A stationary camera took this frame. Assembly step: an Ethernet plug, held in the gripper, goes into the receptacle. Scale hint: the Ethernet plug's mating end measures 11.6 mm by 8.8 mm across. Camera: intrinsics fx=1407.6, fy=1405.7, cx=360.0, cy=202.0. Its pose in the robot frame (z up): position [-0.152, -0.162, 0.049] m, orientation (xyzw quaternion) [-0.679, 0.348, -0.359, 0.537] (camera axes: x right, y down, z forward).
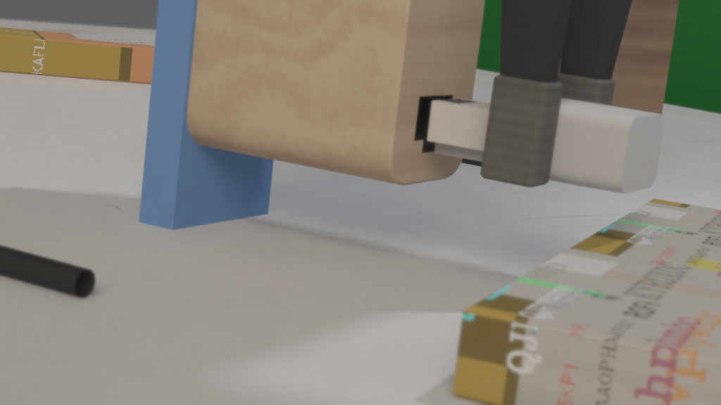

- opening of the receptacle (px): [433, 117]
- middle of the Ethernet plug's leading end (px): [444, 119]
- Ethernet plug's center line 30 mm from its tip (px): [616, 148]
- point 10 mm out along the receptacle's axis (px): [488, 126]
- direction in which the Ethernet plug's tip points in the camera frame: [-0.86, -0.18, 0.48]
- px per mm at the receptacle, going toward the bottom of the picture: 6.0
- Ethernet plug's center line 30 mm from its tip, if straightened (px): [615, 148]
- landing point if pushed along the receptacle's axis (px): [434, 117]
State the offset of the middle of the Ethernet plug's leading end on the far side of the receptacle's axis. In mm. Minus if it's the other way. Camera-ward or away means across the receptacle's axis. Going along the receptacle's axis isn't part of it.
0.0
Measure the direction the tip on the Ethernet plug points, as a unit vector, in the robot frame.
[-0.01, 1.00, 0.00]
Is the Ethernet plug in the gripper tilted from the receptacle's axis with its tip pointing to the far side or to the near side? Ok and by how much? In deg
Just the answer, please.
0°
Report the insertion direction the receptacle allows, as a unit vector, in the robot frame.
[0.00, 1.00, 0.00]
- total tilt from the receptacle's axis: 0°
